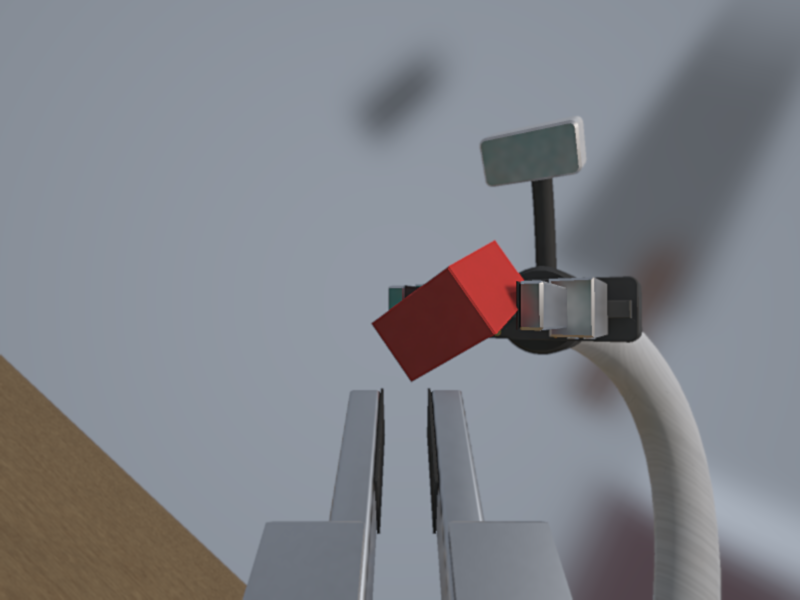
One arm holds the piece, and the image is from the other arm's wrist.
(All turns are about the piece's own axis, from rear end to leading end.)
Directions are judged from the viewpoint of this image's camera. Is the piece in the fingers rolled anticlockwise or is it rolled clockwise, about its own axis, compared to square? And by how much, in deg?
30° anticlockwise
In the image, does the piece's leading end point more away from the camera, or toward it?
toward
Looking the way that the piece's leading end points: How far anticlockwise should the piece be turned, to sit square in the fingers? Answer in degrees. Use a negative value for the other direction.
30
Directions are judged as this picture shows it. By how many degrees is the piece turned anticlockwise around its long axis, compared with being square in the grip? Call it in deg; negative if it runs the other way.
30
